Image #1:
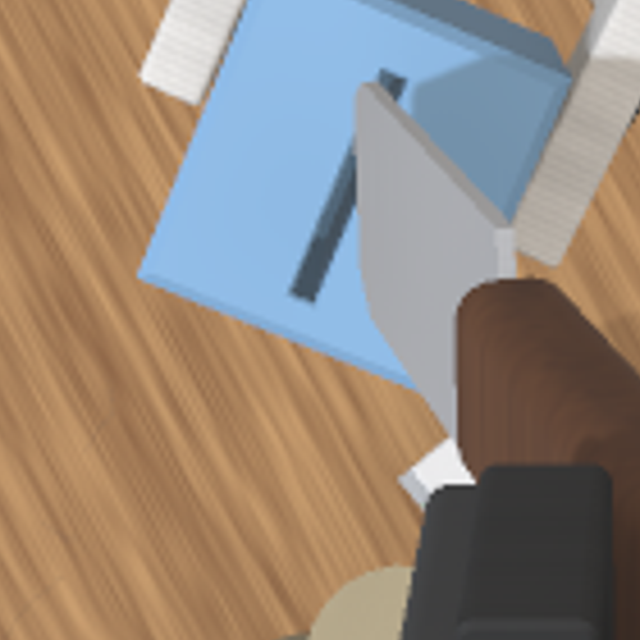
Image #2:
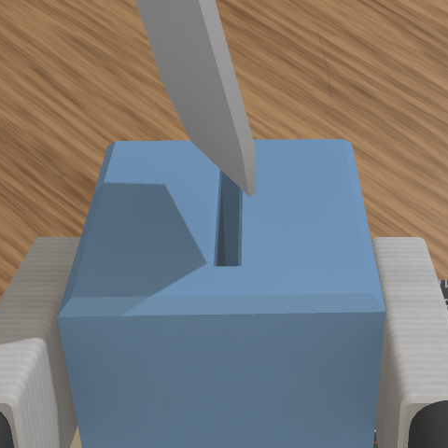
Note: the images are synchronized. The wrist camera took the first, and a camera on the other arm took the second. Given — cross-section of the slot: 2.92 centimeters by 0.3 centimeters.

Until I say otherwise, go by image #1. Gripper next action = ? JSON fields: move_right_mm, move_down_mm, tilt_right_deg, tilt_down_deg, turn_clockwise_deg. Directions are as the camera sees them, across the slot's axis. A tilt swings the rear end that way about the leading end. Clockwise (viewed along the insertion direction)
{"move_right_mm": -1.5, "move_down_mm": 1.5, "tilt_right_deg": -12, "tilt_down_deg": -5, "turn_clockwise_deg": 25}
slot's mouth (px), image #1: [348, 188]
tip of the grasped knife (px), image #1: [360, 184]
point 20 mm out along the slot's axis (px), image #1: [345, 216]
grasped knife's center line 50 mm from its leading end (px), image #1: [455, 306]
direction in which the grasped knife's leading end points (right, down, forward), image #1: [-0.32, -0.34, 0.89]
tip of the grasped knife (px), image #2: [220, 165]
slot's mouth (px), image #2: [228, 202]
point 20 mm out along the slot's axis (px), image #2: [222, 65]
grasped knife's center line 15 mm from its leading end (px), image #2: [188, 59]
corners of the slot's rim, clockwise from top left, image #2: [220, 152], [240, 152], [237, 264], [213, 264]
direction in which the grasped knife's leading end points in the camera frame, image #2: [0.22, 0.80, 0.56]
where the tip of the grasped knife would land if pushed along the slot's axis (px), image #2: [222, 210]
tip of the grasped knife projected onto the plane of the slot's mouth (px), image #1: [361, 175]
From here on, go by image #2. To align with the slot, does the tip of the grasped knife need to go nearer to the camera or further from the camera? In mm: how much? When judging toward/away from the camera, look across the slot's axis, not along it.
further, 2.0 mm
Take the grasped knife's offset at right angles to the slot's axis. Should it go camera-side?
No.
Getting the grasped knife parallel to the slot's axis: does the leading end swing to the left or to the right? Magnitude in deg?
left, 13 deg
